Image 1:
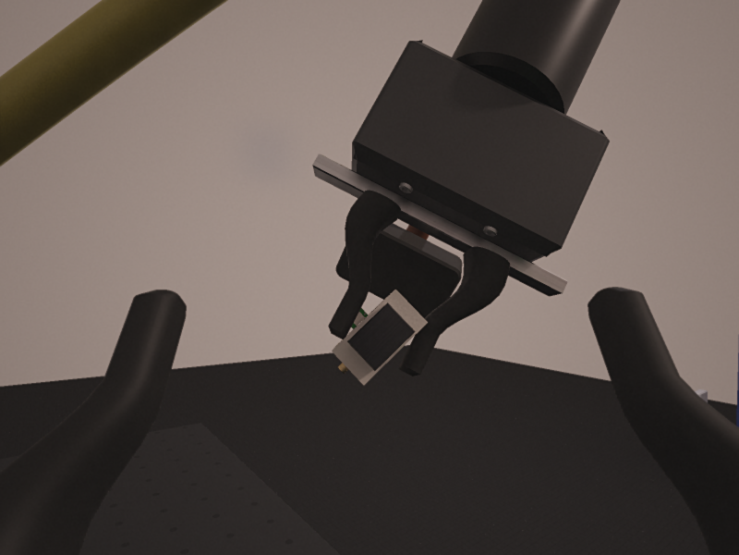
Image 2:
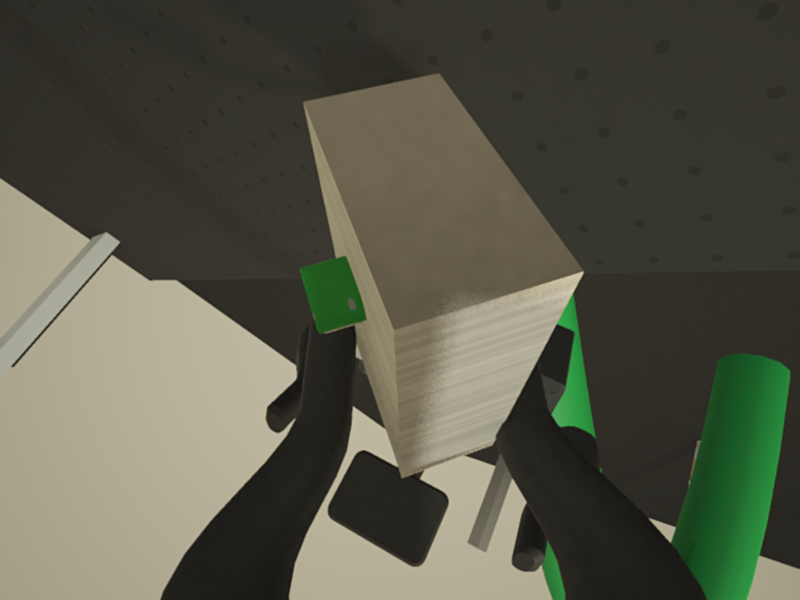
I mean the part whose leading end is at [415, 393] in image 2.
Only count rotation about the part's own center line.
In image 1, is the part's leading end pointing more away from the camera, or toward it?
toward
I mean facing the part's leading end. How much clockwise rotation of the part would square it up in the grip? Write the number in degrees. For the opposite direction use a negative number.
-19
